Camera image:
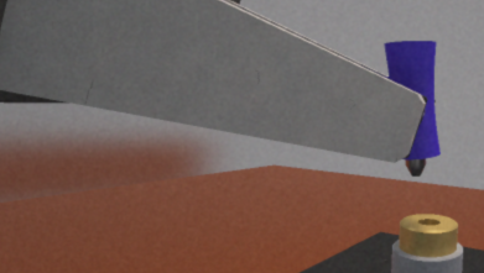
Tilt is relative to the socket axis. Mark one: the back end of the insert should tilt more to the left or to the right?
right
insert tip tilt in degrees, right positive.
5
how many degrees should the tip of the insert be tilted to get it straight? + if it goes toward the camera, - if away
+3°
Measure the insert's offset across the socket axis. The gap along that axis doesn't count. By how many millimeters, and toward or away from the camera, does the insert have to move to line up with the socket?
2.8 mm away from the camera.
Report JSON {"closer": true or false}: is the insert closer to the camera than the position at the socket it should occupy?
{"closer": true}
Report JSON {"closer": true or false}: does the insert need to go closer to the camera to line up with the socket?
{"closer": false}
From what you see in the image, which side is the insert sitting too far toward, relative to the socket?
The left
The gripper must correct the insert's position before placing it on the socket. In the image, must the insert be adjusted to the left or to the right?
To the right
